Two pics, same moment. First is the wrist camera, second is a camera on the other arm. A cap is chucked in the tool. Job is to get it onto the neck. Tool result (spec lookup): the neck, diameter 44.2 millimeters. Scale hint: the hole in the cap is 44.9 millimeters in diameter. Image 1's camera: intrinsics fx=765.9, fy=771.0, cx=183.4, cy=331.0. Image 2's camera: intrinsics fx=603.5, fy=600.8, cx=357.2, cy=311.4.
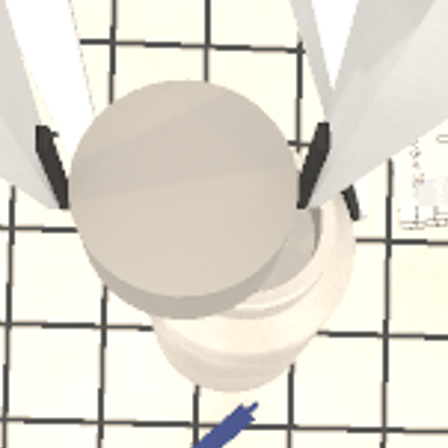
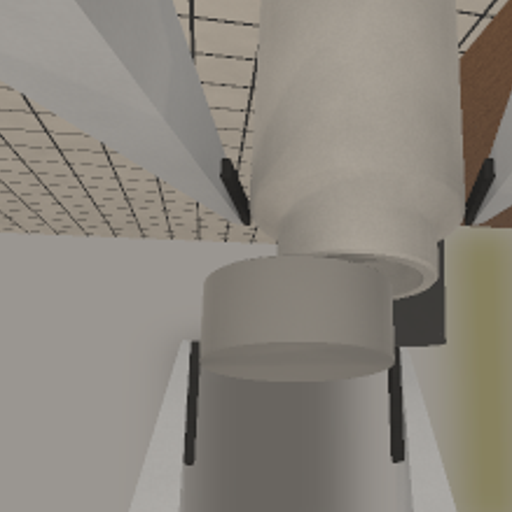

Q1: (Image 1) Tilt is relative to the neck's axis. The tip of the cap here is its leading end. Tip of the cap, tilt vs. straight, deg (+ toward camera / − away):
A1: 2°

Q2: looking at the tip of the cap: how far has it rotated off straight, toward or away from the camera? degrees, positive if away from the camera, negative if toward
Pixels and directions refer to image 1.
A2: -2°

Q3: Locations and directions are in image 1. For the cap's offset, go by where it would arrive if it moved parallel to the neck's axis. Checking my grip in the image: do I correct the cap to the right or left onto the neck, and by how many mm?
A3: Right, 15.7 mm

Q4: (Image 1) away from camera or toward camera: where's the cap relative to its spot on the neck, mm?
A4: toward camera, 1.9 mm

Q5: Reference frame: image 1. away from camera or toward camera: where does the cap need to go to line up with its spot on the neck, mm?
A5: away from camera, 1.9 mm
